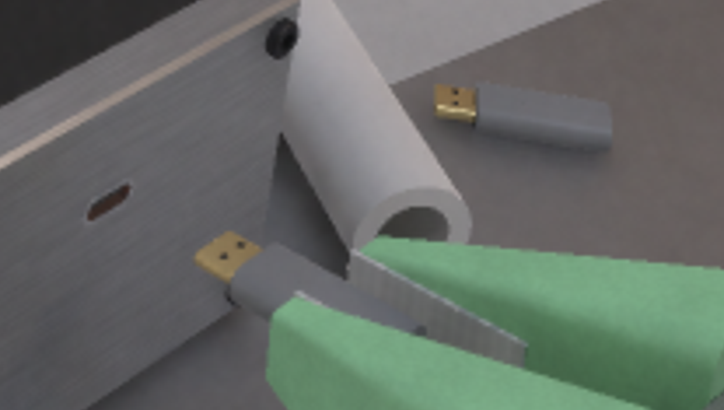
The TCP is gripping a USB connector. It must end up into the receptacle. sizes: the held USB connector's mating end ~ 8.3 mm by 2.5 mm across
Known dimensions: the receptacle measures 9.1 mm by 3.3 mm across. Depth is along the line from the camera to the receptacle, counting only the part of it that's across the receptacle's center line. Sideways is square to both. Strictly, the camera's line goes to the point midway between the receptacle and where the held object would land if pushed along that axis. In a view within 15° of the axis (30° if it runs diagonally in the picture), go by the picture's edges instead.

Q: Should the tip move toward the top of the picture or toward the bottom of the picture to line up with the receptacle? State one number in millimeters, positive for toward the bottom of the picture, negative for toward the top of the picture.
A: 2.8

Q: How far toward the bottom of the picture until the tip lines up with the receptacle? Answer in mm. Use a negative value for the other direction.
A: 2.8

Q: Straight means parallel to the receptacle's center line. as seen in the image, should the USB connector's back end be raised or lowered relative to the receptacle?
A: it should be lowered.

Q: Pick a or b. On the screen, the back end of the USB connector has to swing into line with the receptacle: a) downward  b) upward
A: a

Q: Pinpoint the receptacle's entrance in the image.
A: (108, 202)

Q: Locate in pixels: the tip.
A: (212, 247)

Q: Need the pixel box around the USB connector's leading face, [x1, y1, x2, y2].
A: [193, 230, 230, 264]

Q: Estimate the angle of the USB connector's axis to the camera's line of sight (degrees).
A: 62

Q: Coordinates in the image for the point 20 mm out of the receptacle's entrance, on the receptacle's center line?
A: (220, 277)

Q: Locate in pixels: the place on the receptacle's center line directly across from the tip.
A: (194, 260)

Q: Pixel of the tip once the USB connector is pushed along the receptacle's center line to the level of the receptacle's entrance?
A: (126, 190)
